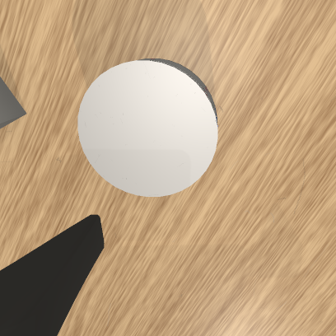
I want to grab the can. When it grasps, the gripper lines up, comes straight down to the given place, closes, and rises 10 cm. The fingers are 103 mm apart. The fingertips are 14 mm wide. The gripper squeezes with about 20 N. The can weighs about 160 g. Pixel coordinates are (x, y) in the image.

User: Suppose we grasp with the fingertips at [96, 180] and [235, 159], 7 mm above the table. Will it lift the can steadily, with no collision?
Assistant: No.
